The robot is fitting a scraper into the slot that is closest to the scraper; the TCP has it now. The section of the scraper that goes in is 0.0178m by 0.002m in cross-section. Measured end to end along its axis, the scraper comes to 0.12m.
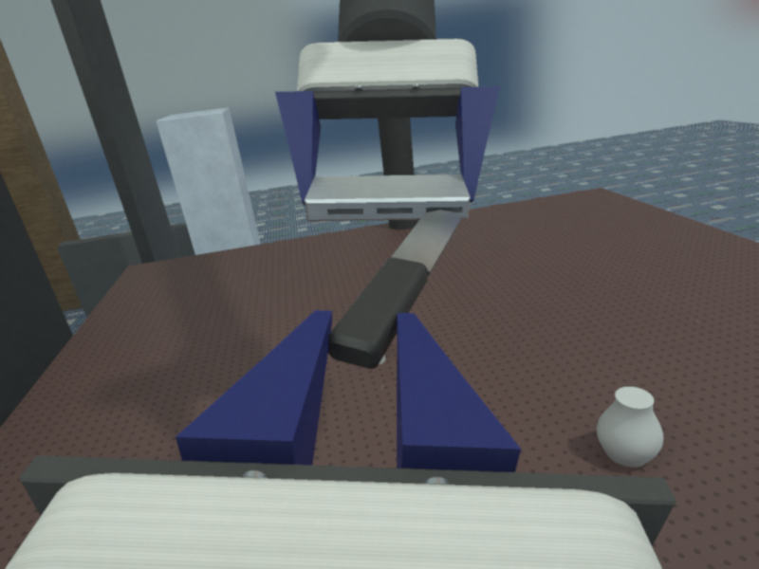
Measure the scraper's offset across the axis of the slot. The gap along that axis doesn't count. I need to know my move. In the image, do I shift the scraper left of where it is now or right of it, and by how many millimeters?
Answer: Left of it, 1.0 mm
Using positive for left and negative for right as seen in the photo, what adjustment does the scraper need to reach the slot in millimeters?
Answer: +1.0 mm
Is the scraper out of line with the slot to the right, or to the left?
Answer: right
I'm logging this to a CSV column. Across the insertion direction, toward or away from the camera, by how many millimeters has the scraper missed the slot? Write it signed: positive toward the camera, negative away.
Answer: 3.4
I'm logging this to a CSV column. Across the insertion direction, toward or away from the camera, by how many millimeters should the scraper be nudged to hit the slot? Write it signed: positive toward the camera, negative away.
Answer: -3.4
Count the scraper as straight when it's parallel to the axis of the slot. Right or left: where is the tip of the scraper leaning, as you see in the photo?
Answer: right
